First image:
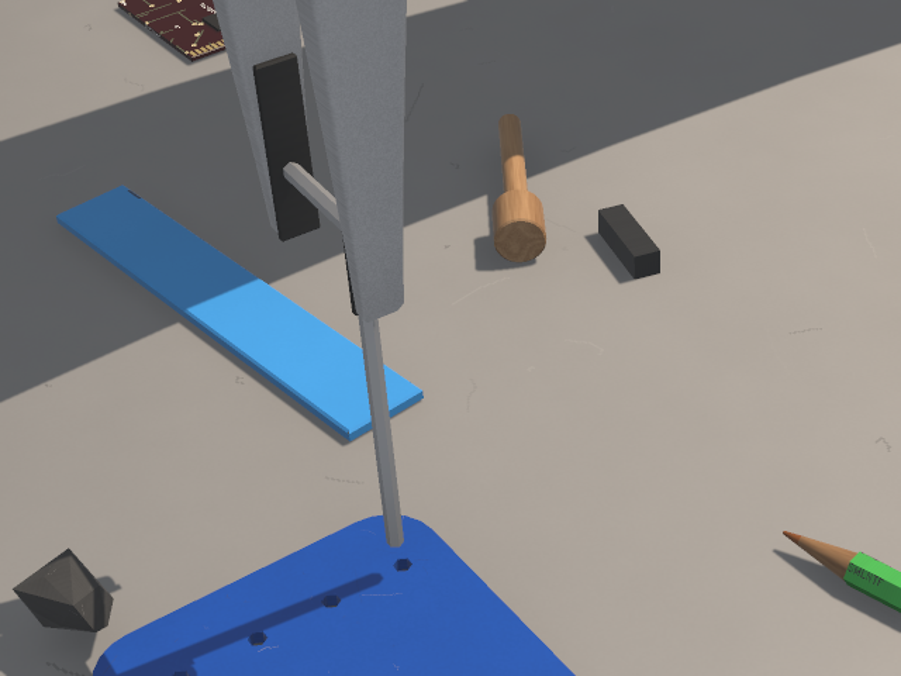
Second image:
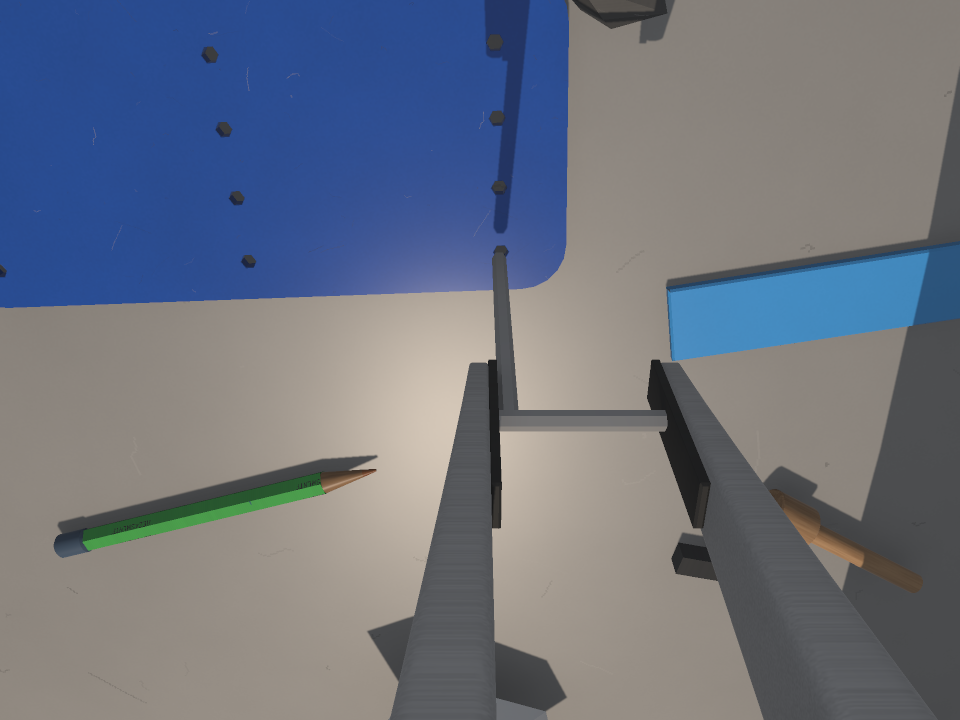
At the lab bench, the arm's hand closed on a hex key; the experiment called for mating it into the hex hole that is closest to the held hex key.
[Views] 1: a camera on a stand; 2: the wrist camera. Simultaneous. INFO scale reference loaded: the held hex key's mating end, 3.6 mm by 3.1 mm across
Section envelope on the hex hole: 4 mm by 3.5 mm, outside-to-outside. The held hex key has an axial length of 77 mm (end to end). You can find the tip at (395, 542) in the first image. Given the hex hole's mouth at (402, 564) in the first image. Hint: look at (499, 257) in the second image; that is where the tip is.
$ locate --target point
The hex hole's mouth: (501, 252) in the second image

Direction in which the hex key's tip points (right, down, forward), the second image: [0.00, -0.48, 0.88]
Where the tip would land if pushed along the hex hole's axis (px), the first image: (398, 569)
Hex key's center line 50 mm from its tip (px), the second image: (504, 350)
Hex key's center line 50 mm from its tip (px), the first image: (371, 347)
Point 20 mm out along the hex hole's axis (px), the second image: (503, 282)

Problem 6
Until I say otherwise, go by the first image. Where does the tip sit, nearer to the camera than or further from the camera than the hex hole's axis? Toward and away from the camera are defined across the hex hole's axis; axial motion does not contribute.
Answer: Nearer

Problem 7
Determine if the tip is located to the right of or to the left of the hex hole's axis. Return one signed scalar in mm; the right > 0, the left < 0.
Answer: -1

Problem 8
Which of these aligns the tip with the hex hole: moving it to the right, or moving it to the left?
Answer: Right
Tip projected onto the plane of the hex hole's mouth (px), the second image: (498, 247)
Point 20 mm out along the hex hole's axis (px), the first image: (393, 492)
